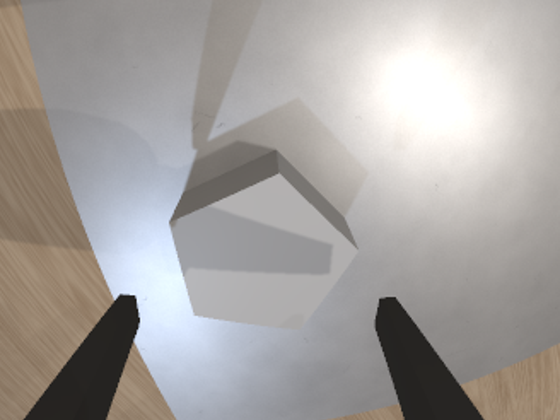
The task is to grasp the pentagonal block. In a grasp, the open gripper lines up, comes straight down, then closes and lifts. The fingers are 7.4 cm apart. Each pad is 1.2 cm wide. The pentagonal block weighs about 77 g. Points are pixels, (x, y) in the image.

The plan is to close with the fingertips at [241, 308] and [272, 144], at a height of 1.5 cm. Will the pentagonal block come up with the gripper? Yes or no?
Yes
